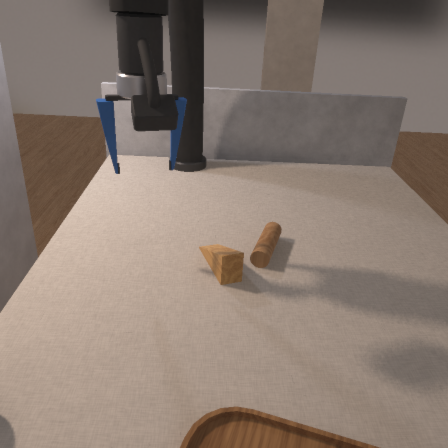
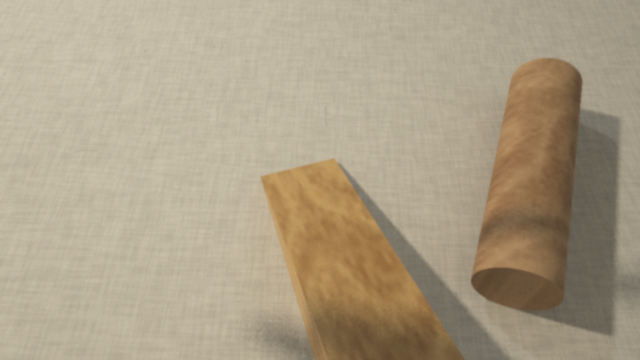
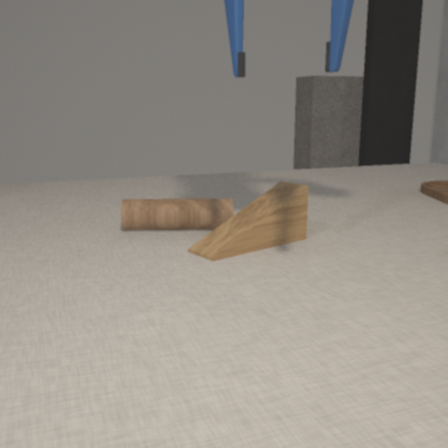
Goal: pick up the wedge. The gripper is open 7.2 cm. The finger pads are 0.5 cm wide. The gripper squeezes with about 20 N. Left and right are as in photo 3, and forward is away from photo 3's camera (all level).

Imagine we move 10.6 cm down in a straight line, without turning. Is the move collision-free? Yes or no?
Yes
